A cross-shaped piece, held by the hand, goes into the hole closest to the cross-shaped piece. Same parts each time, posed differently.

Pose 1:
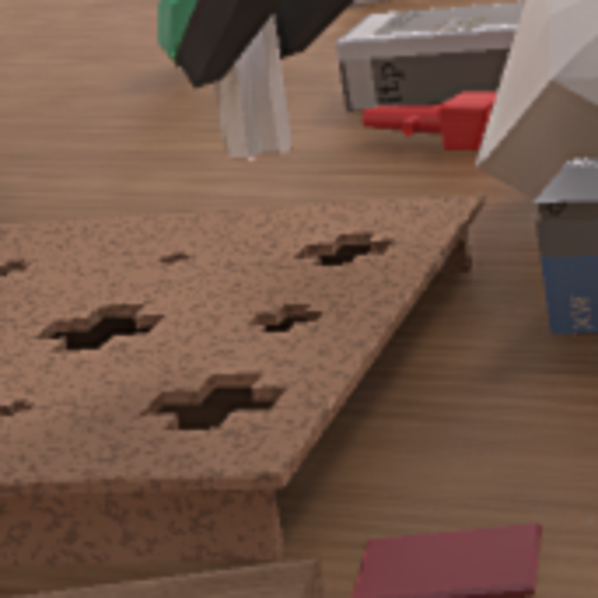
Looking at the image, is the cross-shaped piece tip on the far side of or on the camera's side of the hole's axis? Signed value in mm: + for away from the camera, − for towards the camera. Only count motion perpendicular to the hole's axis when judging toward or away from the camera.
-4
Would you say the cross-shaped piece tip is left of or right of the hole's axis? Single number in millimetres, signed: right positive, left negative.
0

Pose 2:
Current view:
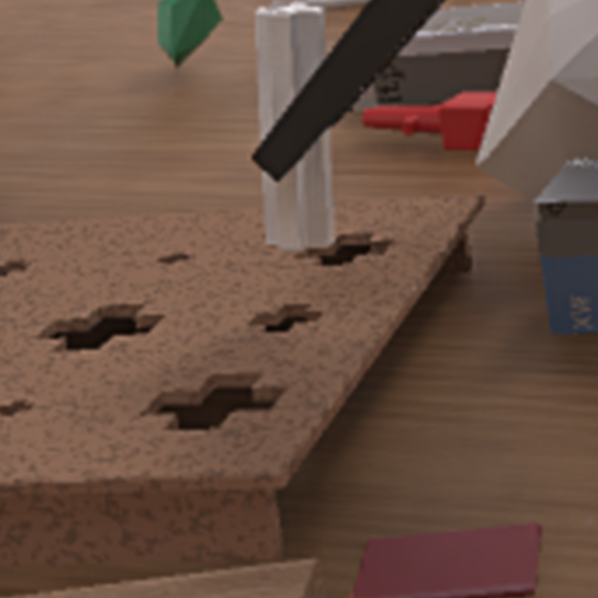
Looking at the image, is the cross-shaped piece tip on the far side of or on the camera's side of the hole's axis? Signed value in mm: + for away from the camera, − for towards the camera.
0
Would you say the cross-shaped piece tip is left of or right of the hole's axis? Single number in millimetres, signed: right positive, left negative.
4

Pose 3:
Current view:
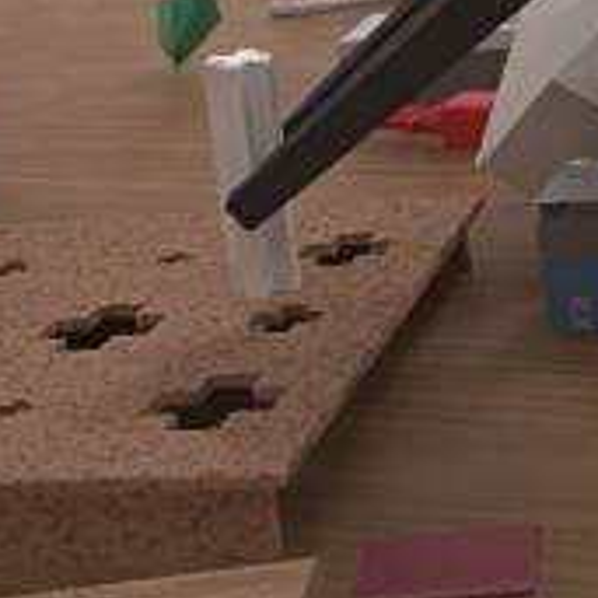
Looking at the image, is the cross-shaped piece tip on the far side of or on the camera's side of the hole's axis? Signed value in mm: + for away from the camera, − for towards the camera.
-3
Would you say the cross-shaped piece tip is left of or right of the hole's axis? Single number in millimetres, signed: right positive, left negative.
-2

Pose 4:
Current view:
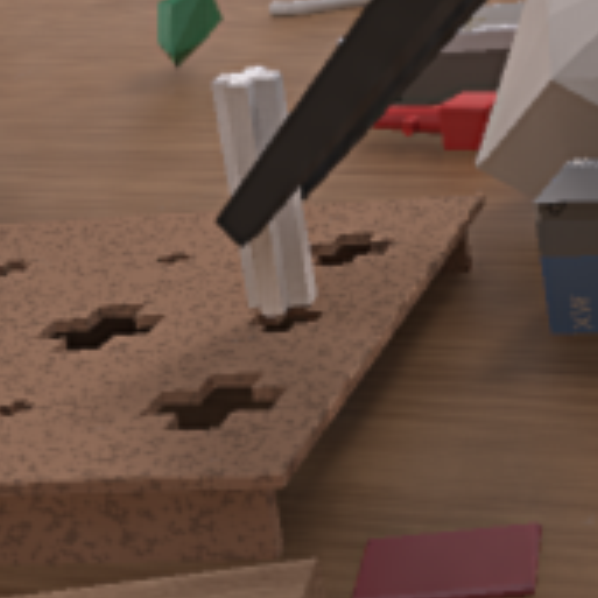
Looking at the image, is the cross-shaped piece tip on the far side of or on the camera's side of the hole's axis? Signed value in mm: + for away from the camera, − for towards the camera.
0
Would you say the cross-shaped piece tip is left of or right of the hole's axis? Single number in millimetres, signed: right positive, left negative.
0

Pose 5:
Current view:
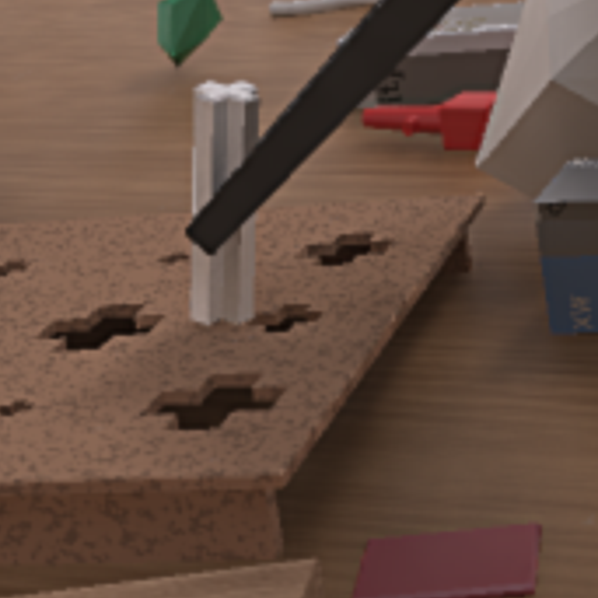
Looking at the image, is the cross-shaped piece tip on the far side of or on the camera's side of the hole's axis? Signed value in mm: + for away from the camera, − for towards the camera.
4
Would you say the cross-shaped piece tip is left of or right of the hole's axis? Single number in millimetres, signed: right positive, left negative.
-10

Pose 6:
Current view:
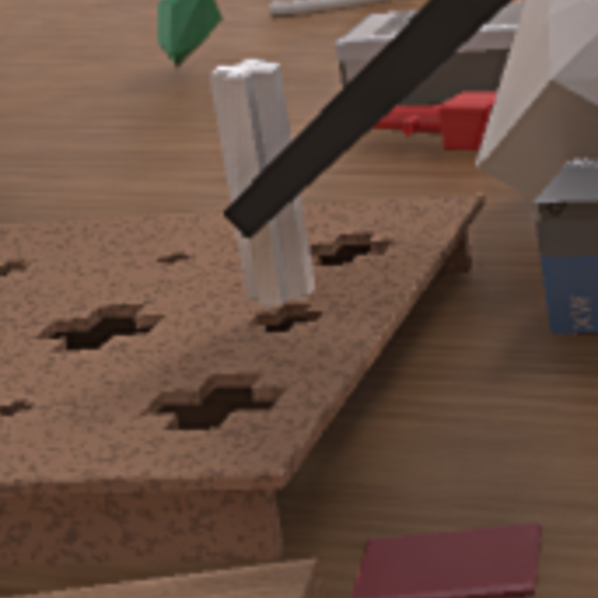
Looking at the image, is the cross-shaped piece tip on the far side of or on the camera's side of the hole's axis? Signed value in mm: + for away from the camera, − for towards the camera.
0
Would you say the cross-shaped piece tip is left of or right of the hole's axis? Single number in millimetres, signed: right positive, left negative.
0

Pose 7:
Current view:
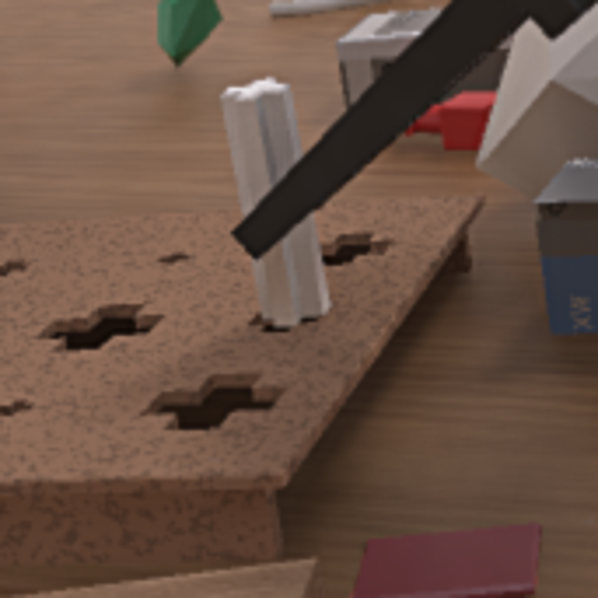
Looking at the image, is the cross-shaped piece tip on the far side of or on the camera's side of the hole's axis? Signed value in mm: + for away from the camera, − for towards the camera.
-1
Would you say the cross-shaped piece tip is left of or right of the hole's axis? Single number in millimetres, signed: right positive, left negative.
2
